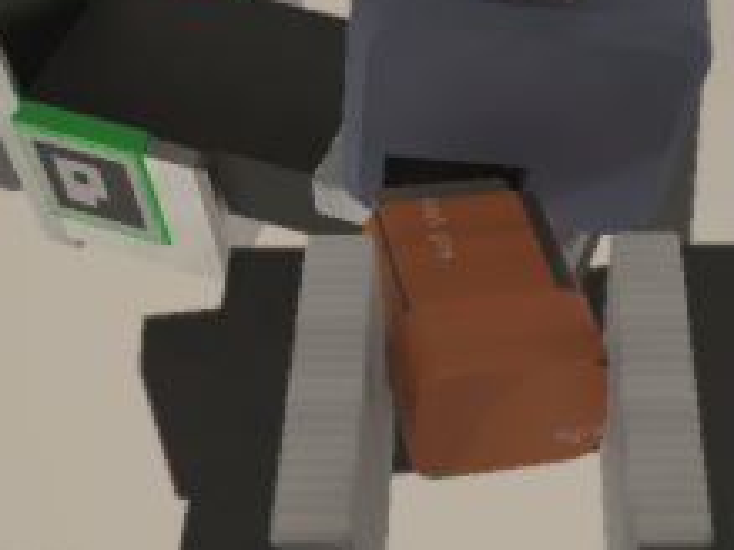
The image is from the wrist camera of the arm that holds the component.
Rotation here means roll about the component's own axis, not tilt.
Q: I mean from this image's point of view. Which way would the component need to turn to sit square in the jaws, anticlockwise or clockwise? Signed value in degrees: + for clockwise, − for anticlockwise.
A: -7

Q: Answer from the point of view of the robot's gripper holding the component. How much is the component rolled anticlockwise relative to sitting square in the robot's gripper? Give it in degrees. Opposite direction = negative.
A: -7

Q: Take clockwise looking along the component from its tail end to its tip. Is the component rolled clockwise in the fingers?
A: Yes
